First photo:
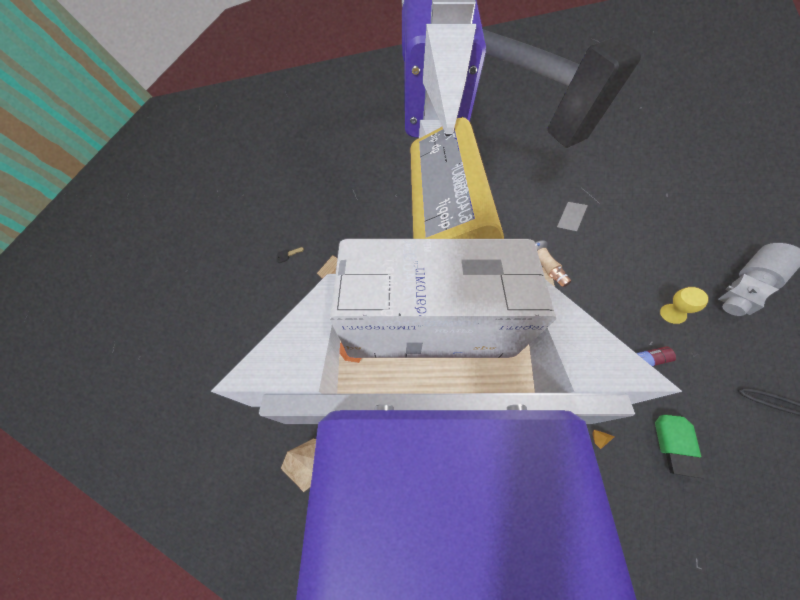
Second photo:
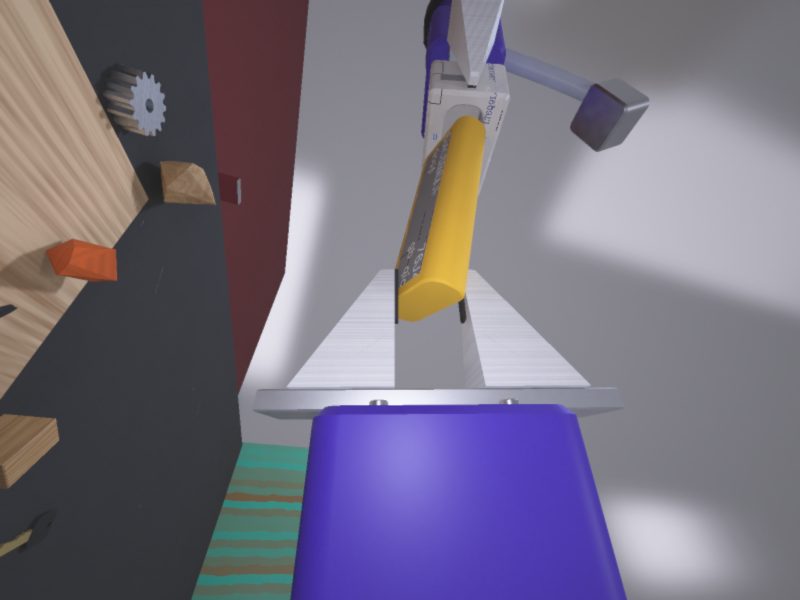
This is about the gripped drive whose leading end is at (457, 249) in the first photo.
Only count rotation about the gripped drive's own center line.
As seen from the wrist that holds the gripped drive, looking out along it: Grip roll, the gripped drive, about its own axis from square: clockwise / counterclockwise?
Clockwise
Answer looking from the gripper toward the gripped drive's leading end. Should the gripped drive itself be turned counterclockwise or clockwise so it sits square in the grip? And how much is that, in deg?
28.5 degrees counterclockwise
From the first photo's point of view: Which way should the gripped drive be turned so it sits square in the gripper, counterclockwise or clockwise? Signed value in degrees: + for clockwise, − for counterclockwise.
28.5
